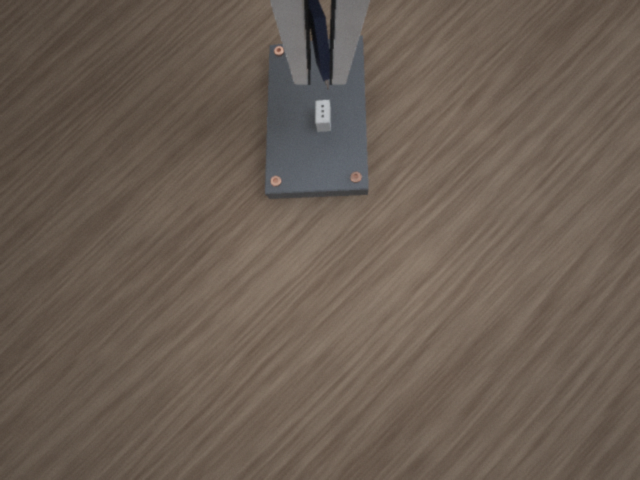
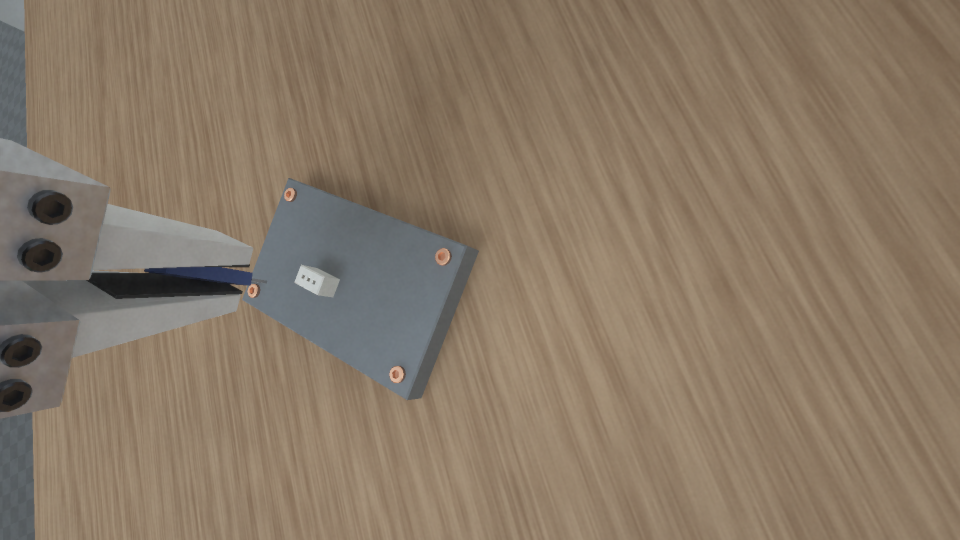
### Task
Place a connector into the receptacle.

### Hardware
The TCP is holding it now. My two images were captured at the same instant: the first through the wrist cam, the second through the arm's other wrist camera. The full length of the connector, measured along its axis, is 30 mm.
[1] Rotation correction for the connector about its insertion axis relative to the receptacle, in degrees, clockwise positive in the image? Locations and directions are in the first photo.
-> +18.0
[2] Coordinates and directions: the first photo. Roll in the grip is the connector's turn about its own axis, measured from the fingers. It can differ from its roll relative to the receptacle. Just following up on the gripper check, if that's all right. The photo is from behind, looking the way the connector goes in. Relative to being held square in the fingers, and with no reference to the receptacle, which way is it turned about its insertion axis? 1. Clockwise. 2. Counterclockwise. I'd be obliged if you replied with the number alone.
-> 2
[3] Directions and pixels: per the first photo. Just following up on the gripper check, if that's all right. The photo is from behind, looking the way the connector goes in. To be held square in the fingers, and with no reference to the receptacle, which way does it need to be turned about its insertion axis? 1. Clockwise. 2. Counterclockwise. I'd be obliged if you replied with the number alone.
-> 1
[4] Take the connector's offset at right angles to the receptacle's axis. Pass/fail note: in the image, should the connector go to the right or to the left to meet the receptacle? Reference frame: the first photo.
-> To the left
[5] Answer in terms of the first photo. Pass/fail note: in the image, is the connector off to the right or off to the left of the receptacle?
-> Off to the right
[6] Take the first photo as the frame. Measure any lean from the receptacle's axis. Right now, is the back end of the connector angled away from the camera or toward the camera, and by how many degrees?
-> Away from the camera, 2.5 degrees
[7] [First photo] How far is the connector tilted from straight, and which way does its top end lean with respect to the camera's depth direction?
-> 2.5 degrees, top end away from the camera
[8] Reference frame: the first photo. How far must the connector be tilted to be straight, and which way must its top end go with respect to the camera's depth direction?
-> 2.5 degrees, top end toward the camera
